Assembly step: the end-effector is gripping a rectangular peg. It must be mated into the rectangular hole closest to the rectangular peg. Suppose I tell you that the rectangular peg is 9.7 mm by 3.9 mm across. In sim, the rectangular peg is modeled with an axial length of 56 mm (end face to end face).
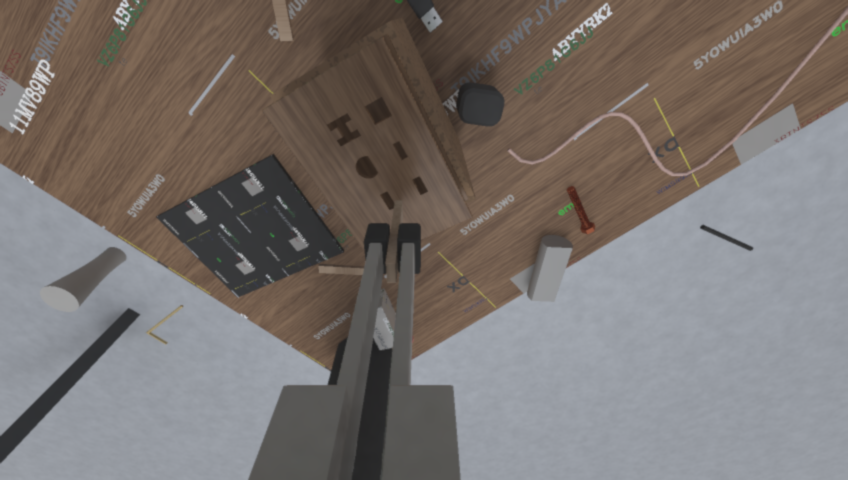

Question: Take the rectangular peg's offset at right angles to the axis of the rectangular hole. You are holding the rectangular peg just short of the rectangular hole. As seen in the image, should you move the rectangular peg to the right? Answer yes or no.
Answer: No
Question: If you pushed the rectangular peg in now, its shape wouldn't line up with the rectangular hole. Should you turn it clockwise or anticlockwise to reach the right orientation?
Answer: Turn it anticlockwise.
